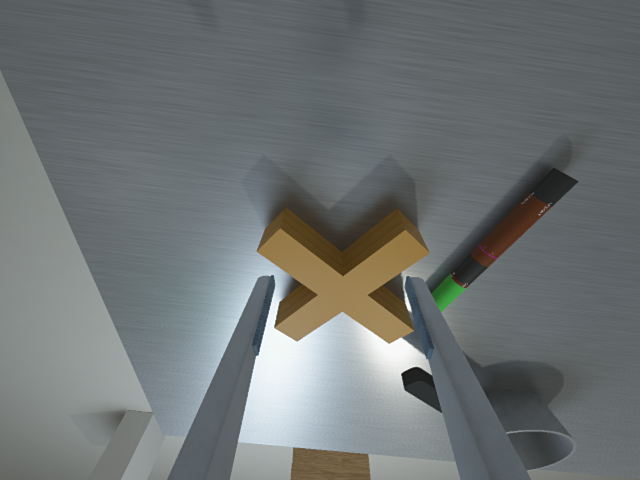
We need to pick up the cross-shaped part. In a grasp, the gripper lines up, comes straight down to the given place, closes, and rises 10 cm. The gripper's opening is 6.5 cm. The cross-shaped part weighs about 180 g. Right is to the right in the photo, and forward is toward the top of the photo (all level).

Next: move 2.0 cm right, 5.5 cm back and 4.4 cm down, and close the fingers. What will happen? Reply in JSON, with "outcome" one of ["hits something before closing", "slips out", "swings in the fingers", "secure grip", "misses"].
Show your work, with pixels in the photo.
Open fingertips: [318, 295] and [406, 296]
Their height above the table: 3.4 cm
Way in: clear.
Between the pads: nothing. They close 0.4 cm short of it.
Answer: {"outcome": "misses"}

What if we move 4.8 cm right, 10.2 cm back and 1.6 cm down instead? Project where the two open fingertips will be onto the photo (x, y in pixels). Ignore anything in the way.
[354, 369] and [443, 371]

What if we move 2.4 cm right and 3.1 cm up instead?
[320, 333] and [482, 335]

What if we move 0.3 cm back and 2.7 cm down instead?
[283, 252] and [394, 253]
